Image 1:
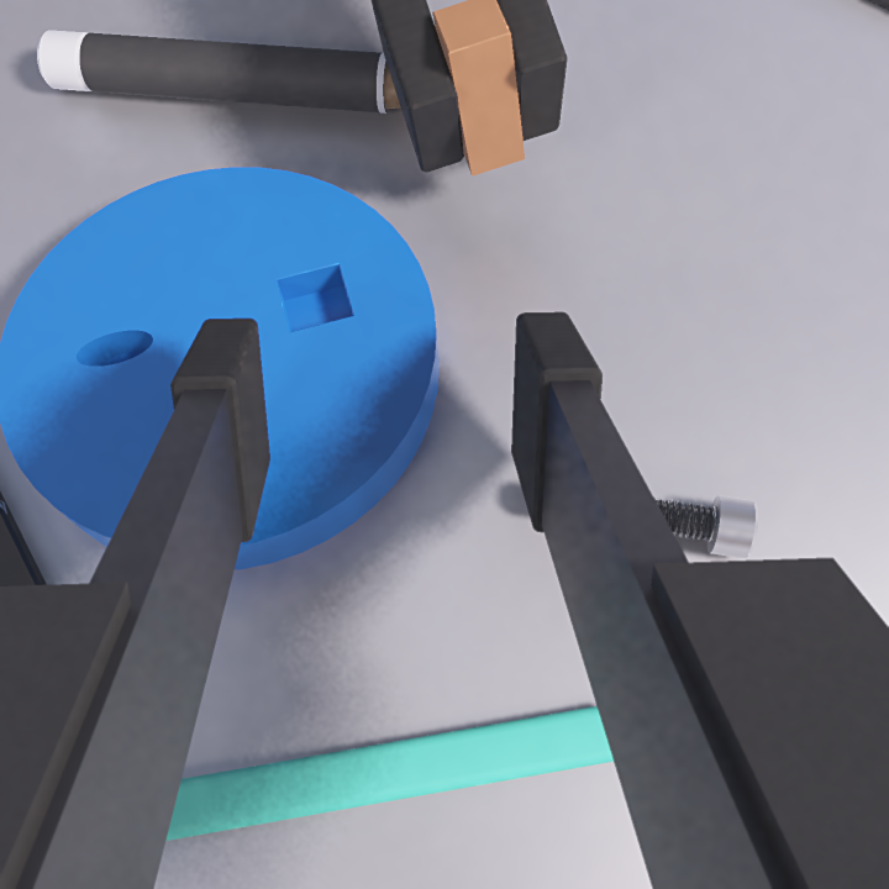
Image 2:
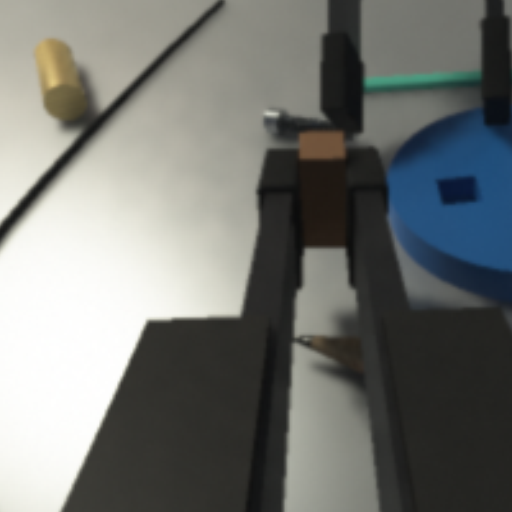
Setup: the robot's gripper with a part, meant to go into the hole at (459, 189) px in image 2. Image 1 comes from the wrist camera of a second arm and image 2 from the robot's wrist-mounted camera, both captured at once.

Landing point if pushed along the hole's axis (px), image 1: [490, 169]
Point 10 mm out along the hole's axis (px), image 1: [304, 263]
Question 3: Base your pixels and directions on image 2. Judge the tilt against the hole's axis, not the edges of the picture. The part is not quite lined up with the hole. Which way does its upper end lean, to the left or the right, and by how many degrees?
To the right, 7°
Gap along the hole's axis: 5.3 mm
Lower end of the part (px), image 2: [324, 234]
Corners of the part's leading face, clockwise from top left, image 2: [304, 221], [343, 220], [345, 248], [304, 249]
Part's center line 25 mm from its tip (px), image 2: [322, 153]
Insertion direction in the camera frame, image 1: [0.04, 0.41, 0.91]
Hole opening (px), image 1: [314, 297]
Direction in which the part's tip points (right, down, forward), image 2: [-0.02, 0.71, 0.70]
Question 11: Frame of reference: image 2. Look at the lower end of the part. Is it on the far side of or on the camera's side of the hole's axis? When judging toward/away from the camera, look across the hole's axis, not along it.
Camera's side
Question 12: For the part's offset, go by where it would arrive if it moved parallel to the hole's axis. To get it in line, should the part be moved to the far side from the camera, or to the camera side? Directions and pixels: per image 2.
To the far side from the camera, 20.3 mm.
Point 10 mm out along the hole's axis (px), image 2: [460, 160]
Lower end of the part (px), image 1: [490, 148]
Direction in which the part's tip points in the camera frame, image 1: [0.16, 0.42, 0.89]
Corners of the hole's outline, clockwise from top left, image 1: [276, 279], [338, 263], [353, 315], [289, 331]
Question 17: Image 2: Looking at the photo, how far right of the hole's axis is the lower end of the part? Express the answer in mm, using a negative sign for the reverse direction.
-36.0
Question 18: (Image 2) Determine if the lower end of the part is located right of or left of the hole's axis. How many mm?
Left, 36.0 mm
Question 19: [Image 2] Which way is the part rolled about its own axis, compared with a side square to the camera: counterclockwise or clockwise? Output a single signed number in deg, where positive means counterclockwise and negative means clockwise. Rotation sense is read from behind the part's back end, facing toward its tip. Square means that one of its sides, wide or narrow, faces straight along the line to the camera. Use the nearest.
0
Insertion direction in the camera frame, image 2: [0.09, 0.73, 0.67]
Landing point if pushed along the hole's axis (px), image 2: [327, 249]
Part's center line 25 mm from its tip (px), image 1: [472, 34]
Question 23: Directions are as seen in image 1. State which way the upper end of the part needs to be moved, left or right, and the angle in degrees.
Right, 7 degrees
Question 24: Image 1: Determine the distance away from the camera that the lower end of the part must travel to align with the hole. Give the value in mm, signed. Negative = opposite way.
-23.4
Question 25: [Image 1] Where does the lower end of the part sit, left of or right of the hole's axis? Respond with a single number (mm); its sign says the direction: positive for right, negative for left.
34.1
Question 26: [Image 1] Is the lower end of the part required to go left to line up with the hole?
Yes
